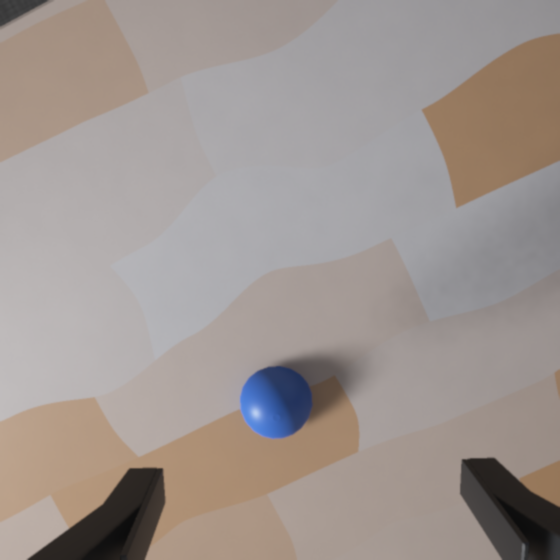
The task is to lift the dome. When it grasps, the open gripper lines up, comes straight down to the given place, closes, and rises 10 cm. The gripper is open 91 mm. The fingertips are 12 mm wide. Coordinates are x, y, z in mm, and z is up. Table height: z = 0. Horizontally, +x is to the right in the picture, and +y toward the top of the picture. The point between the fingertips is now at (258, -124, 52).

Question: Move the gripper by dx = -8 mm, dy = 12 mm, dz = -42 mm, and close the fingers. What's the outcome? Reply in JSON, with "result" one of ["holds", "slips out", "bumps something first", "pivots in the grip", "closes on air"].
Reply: {"result": "slips out"}
